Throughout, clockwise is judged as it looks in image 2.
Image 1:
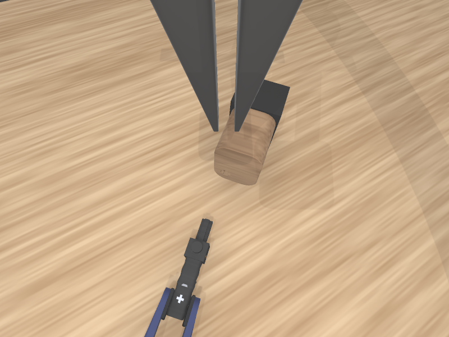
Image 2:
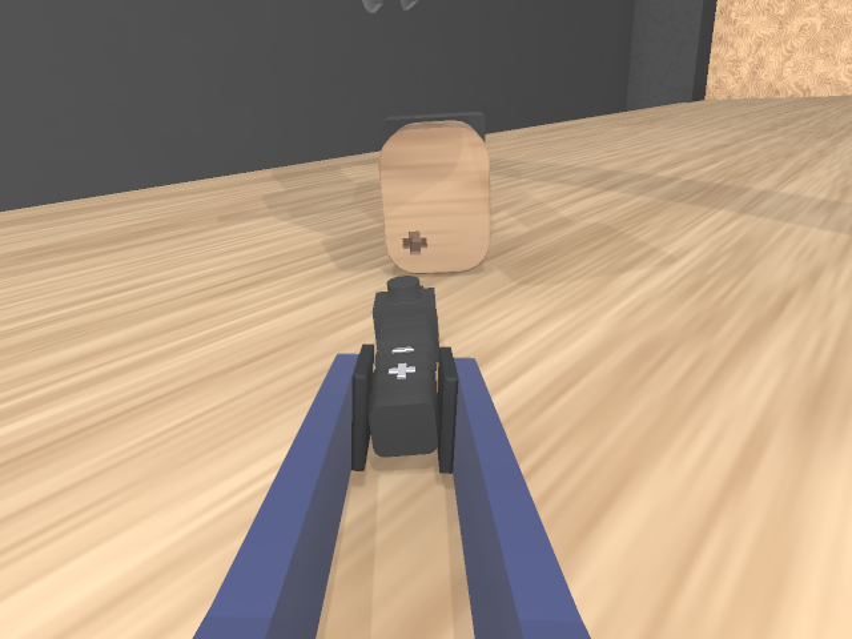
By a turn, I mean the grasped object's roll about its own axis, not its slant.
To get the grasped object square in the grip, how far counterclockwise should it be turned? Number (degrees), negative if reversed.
-7
